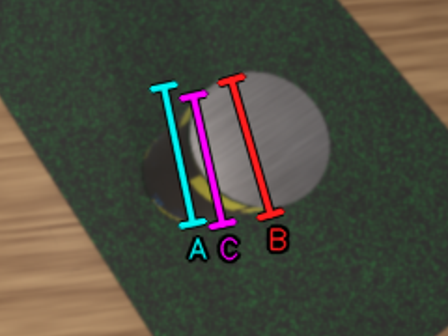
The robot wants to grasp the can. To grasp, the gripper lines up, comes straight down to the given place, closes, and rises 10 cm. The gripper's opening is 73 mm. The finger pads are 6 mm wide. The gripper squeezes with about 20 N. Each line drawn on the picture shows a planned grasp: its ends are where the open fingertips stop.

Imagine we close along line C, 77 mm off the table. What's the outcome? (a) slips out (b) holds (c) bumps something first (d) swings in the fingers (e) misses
b
